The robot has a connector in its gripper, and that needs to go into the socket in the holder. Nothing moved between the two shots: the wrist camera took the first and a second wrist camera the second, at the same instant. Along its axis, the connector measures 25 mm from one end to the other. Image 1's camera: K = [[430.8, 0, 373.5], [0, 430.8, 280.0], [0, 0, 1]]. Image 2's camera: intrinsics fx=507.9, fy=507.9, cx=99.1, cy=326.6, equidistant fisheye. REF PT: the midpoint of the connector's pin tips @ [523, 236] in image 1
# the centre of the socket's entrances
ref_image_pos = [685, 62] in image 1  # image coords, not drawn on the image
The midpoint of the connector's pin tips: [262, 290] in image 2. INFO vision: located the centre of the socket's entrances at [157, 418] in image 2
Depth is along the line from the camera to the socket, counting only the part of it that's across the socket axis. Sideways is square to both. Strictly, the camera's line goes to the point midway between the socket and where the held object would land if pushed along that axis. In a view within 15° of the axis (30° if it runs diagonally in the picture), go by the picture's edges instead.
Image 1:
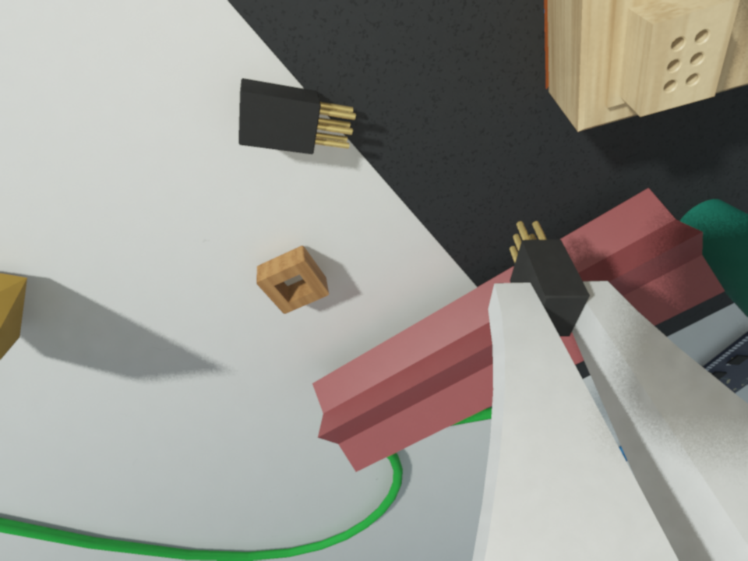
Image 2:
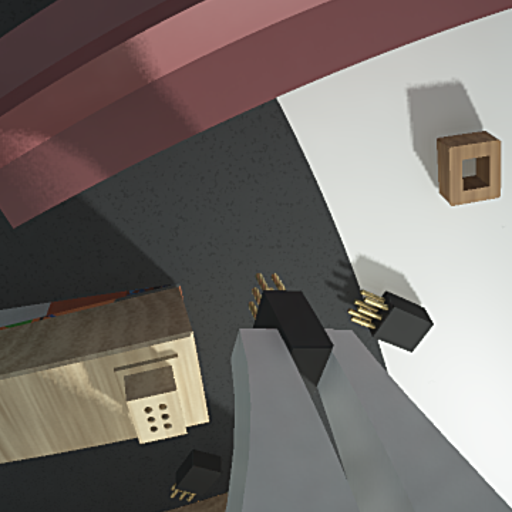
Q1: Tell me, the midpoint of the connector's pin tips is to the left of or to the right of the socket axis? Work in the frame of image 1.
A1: Left

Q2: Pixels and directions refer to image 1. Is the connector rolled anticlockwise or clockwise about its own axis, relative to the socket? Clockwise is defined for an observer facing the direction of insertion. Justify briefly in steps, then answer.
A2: Across its tip, its midline runs from [514, 236] to [533, 236]
Matched to the socket, that would run from [513, 238] to [534, 234]
So it's rolled about 17° clockwise
Final answer: Clockwise

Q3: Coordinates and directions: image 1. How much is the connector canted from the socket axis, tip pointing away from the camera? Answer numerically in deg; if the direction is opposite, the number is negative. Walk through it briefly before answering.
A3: If it were straight, the connector would be seen about 45° from end-on
It's seen about 42° from end-on
Its rear end leans 45 - 42 = 3° nearer to the camera, so its tip points further from the camera
Final answer: 3

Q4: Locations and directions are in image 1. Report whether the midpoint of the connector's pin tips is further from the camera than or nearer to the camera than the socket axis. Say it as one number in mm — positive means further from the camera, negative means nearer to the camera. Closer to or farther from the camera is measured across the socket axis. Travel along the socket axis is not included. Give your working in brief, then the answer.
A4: Image 1: tip at [523, 236], socket at [685, 62]
Image 2: tip at [262, 290], socket at [157, 418]
Let g be the gap along the axis, d the offset away from image 1's camera, and s the offset to the right in image 1
s ≈ -38.7 mm
In image 1 it looks 0.7 mm out along the axis: 0.63 g + 0.74 d + 0.25 s = 0.7
In image 2 it looks -21.7 mm out along the axis: 0.73 g - 0.58 d + 0.36 s = -21.7
Solving: g = 0.3 mm, d = 13.8 mm
Final answer: 13.8

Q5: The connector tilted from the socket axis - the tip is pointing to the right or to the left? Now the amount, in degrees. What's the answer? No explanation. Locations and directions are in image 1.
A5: Left, 1 degree
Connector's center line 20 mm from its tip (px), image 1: [550, 300]
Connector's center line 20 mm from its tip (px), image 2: [295, 355]
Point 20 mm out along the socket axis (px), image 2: [168, 484]
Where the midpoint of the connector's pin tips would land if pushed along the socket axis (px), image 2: [262, 289]
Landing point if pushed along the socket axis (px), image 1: [523, 235]
